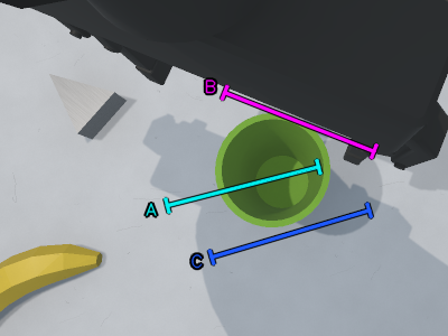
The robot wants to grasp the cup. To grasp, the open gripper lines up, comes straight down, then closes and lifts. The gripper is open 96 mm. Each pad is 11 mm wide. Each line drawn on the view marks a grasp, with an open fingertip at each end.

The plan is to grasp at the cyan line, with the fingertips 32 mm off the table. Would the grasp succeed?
No.
